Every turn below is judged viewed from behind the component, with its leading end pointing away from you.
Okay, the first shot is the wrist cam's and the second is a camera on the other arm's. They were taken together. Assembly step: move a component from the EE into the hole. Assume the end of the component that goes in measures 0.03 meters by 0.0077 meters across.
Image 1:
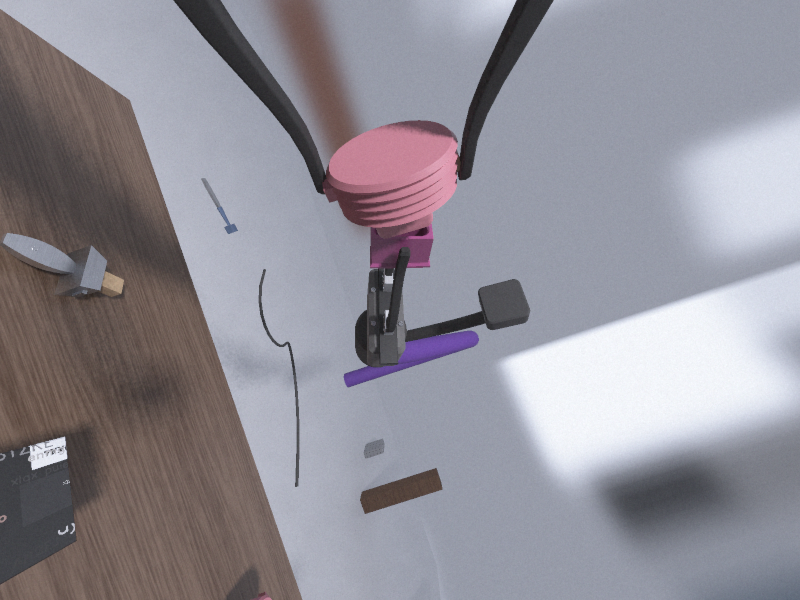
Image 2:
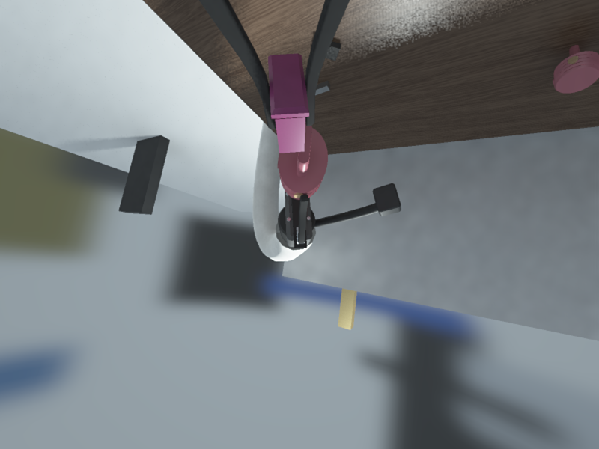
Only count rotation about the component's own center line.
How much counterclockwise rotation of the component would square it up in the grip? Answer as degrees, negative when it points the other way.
-9
